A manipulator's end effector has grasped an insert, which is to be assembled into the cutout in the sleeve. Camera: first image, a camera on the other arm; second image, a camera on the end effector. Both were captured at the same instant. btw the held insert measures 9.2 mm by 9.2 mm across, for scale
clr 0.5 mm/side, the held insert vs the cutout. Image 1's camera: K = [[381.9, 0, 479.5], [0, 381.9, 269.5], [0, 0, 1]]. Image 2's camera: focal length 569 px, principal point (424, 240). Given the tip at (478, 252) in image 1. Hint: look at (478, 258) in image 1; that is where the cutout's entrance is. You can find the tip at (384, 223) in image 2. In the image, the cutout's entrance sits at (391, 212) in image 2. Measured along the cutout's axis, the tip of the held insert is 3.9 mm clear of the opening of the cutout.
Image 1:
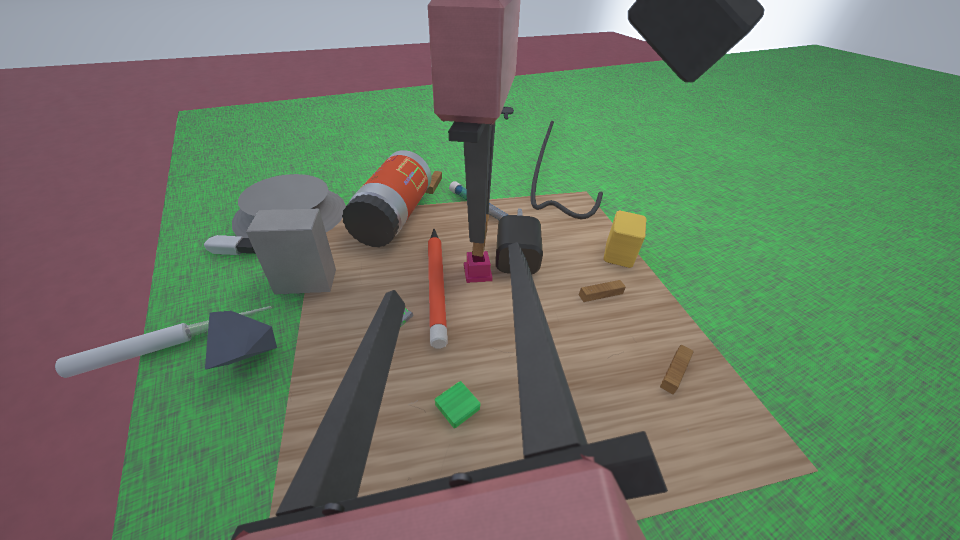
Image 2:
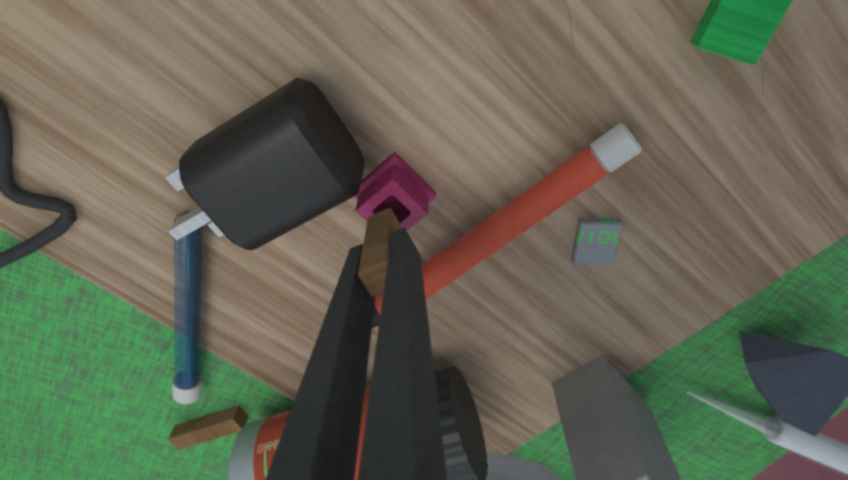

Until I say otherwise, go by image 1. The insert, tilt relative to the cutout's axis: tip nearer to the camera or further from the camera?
Further

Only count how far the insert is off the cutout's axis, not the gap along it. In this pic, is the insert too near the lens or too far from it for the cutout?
Too far

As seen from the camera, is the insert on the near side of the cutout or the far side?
far

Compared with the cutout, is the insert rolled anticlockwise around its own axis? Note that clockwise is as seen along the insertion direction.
No

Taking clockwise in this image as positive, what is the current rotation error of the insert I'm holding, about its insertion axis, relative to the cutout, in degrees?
+17°
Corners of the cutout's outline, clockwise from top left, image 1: (471, 254), (483, 253), (485, 261), (473, 262)
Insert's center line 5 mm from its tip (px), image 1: (478, 247)
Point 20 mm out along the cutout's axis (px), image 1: (479, 238)
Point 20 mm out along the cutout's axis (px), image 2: (388, 243)
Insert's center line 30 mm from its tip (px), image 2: (380, 267)
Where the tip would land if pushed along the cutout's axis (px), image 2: (385, 218)
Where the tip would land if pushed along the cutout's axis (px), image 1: (477, 255)
